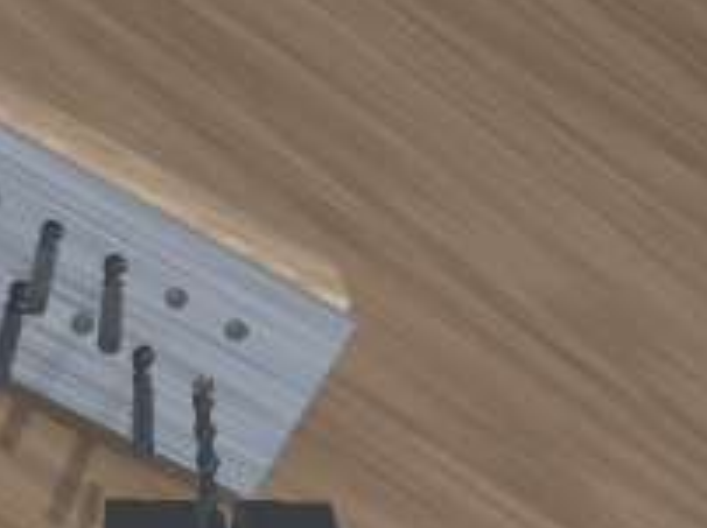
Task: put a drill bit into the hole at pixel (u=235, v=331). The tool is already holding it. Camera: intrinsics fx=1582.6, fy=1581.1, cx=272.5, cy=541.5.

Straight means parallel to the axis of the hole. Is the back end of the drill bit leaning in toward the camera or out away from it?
away
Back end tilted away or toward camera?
away
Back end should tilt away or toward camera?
toward
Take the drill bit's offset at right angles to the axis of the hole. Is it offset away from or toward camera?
Toward
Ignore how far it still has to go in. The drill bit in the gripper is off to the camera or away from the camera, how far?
To the camera, 3.1 mm.
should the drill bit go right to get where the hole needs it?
yes
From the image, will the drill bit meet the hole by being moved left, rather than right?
No
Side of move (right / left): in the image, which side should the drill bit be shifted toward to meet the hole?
Right
